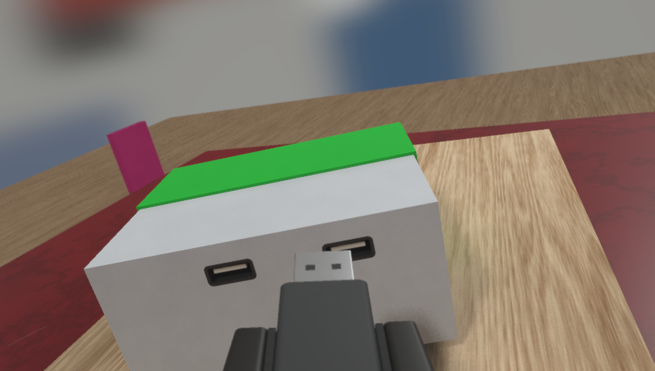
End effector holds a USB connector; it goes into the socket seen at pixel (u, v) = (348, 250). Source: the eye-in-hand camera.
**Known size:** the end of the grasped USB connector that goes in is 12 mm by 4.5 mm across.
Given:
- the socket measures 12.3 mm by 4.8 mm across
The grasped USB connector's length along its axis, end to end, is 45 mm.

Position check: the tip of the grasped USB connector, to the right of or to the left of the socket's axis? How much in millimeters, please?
6.3 mm left

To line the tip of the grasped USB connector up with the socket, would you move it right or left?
Right

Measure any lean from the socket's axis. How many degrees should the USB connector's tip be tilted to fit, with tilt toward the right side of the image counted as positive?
2°

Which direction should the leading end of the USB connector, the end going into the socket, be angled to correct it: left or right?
right

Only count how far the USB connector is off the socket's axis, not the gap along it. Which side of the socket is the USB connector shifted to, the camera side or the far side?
The camera side, 12.5 mm.
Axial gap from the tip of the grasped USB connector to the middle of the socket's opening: 26.6 mm
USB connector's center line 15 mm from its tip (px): (324, 306)
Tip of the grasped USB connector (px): (323, 259)
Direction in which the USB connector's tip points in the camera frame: [-0.03, -0.46, 0.89]
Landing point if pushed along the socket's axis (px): (325, 209)

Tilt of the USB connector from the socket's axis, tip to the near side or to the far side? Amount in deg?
6° to the near side

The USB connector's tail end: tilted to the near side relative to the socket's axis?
No
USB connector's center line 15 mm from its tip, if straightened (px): (321, 299)

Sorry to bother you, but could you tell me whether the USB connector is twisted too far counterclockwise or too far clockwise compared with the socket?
Clockwise

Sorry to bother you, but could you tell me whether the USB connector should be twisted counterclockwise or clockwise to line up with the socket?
Counterclockwise
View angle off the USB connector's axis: 36°
